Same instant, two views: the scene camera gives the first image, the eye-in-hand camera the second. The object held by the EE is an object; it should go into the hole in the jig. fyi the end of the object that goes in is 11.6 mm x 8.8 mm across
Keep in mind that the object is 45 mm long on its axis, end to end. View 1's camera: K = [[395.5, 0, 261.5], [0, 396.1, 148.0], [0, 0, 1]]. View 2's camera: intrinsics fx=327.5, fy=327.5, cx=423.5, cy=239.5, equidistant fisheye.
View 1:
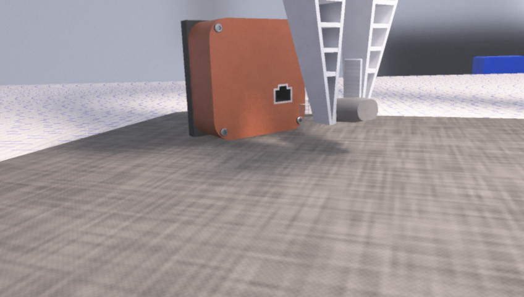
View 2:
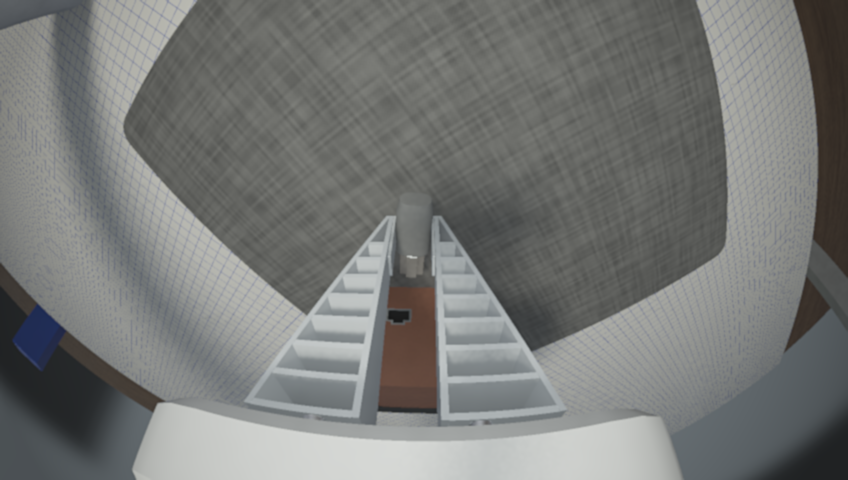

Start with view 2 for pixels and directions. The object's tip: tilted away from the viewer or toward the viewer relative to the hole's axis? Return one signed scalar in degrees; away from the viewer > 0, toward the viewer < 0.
+5.7
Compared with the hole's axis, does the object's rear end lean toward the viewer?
Yes
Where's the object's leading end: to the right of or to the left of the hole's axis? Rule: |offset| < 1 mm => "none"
Right
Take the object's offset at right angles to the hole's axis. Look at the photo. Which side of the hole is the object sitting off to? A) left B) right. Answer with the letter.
B
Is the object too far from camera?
Yes
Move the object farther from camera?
No
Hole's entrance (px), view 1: (283, 95)
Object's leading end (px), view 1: (307, 109)
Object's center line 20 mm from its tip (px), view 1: (331, 109)
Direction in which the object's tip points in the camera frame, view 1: [-0.53, -0.09, 0.84]
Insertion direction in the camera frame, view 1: [-0.58, -0.18, 0.80]
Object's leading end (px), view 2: (411, 269)
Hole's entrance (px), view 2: (398, 315)
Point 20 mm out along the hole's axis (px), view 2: (397, 290)
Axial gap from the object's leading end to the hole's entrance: 30.8 mm
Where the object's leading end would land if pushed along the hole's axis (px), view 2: (411, 308)
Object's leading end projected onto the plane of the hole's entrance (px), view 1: (273, 104)
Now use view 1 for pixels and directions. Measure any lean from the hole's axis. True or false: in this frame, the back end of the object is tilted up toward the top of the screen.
True
